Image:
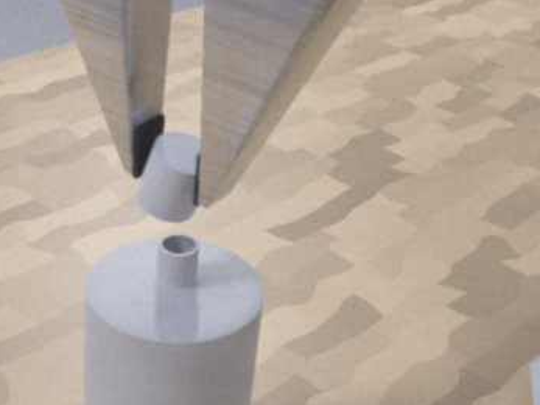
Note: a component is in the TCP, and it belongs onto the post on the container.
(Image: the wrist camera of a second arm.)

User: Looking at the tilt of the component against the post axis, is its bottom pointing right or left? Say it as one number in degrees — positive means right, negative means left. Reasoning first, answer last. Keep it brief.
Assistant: Bottom at [165, 201]
10 mm back along its center line: [178, 171]
If it were straight, that would be at [167, 166]
The difference has a component of 10.7 px right
At about 4.22 px/mm, that's 10.7 / 4.22 = 2.5 mm
Its back end leans asin(2.5 / 10) = 14° that way, so its bottom points left
=> -14

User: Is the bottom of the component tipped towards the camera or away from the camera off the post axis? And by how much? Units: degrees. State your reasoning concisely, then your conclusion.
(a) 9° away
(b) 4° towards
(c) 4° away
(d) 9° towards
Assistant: Bottom at [165, 201]
10 mm back along its center line: [178, 171]
If it were straight, that would be at [167, 166]
The difference has a component of 3.2 px towards the camera
At about 2.09 px/mm, that's 3.2 / 2.09 = 1.5 mm
Its back end leans asin(1.5 / 10) = 9° that way, so its bottom points away from the camera
=> a

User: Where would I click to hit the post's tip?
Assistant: [178, 244]

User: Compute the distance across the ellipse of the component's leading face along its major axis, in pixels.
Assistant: 62 px

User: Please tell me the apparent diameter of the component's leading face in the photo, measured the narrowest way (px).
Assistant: 39 px

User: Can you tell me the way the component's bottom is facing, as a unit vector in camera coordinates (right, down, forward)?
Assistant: [-0.37, 0.72, 0.59]

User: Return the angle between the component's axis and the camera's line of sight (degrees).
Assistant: 51°

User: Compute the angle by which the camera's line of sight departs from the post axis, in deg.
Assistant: 56°

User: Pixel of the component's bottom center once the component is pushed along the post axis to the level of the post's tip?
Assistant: [163, 238]
